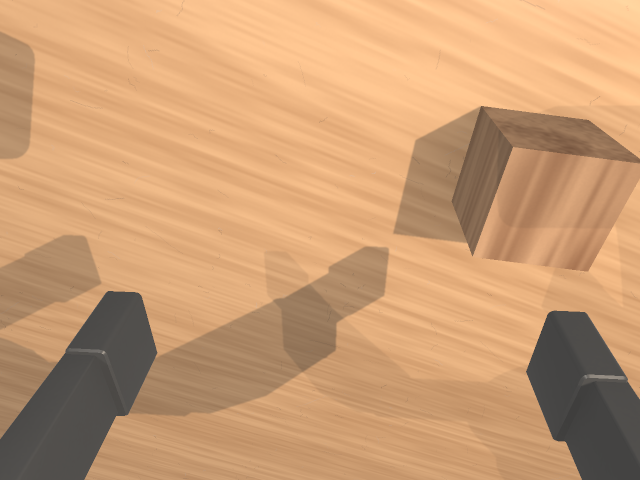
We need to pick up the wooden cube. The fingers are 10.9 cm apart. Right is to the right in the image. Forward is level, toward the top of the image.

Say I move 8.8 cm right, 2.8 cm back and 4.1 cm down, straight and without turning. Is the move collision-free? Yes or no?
Yes
